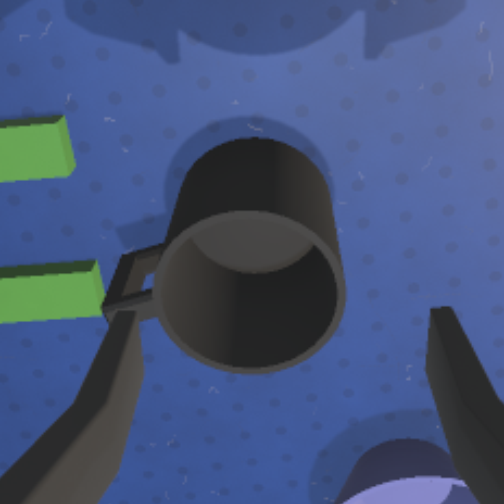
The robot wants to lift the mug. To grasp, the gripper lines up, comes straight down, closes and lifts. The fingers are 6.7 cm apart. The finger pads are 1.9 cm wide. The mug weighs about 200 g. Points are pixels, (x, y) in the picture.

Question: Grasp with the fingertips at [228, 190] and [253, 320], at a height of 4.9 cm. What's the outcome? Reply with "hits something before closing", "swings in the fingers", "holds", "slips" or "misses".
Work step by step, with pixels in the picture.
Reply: Way in: a finger hits the mug at [273, 369].
Answer: hits something before closing
